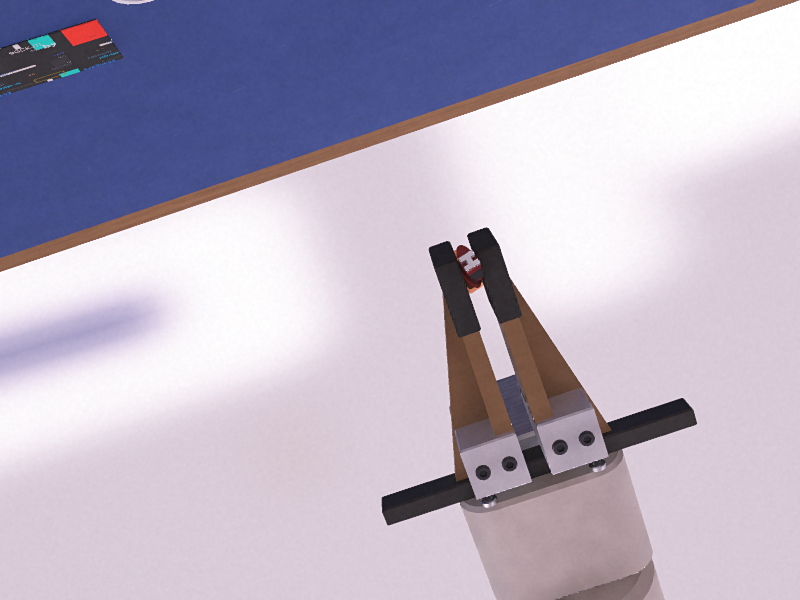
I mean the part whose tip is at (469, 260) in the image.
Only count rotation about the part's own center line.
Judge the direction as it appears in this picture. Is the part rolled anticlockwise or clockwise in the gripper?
Anticlockwise
